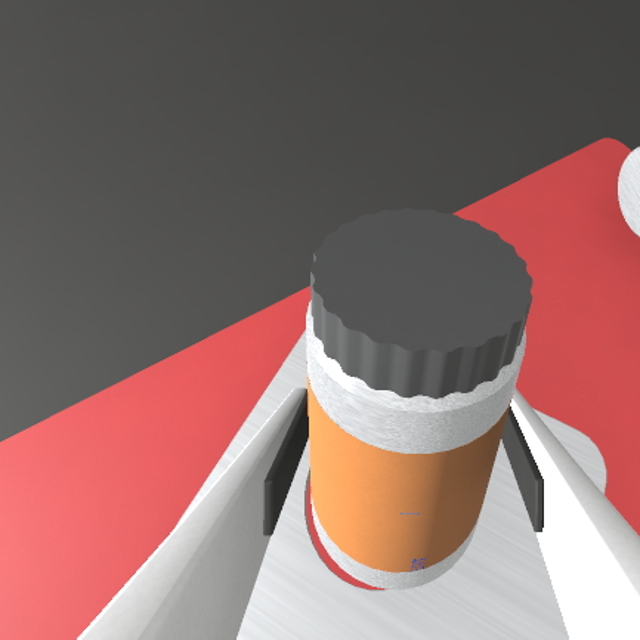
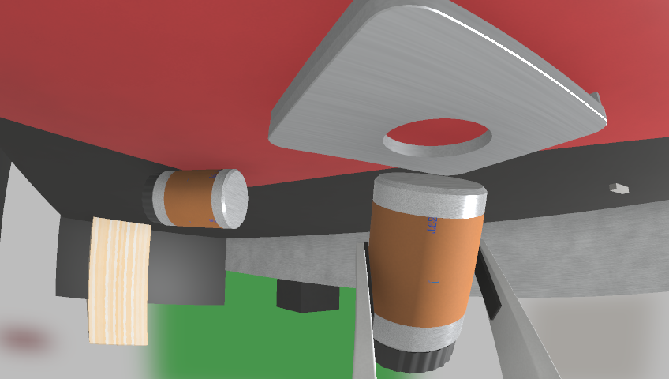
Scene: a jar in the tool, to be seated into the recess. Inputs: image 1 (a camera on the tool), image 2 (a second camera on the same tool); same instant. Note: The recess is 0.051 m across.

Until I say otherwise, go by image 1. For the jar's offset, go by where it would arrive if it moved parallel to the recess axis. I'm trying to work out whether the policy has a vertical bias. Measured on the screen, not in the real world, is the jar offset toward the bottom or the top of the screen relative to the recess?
Bottom

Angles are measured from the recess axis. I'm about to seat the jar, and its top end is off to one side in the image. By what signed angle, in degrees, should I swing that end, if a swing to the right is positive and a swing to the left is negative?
-2°

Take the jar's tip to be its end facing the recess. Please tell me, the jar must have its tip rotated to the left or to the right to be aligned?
To the right.

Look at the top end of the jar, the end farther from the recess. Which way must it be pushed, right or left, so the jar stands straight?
Left

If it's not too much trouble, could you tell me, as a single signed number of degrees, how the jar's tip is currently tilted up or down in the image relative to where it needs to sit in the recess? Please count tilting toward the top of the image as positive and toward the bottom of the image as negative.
-22°

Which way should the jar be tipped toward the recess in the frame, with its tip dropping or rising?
rising

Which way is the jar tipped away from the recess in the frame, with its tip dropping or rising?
dropping

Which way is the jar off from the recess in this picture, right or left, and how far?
Right, 4.6 mm

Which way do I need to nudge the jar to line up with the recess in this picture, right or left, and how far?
Left, 4.6 mm
